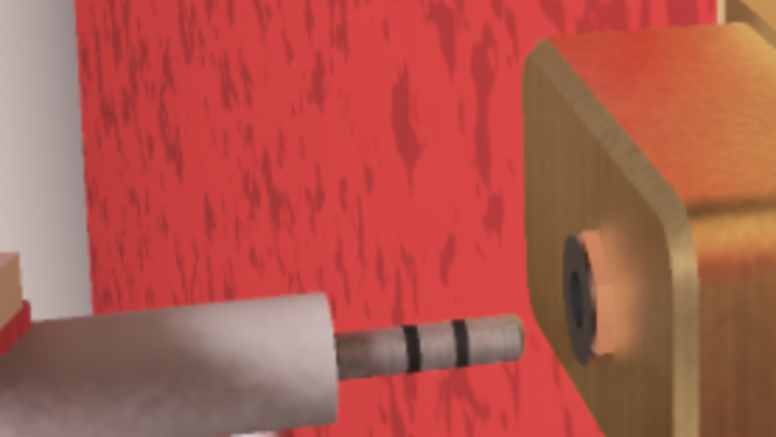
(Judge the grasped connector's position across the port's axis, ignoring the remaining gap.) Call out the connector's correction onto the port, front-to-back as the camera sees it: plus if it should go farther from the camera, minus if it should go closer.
-5 mm
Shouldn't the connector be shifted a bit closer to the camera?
Yes
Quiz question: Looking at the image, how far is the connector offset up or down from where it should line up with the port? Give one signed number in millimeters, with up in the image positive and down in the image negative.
-2 mm
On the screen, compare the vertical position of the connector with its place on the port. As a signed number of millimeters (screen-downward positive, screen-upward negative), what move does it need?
-2 mm
